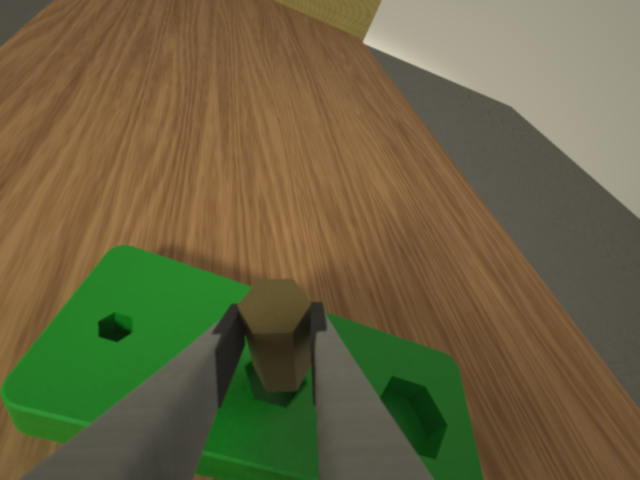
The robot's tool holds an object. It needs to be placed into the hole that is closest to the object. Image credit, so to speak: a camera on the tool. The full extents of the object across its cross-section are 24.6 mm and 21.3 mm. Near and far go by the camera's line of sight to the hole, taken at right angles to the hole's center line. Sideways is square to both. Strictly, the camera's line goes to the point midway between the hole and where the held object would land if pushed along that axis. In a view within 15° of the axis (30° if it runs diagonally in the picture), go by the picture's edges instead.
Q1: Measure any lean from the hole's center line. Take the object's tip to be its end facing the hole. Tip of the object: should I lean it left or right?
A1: Left.
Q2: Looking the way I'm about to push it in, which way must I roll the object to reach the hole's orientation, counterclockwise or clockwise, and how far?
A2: Clockwise, 9°.
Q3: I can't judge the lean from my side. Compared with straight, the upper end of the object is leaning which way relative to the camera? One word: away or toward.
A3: toward
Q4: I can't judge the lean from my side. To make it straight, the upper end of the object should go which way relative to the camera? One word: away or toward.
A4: away
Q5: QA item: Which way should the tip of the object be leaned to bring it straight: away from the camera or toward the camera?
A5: The tip should be leaned 14° toward the camera.
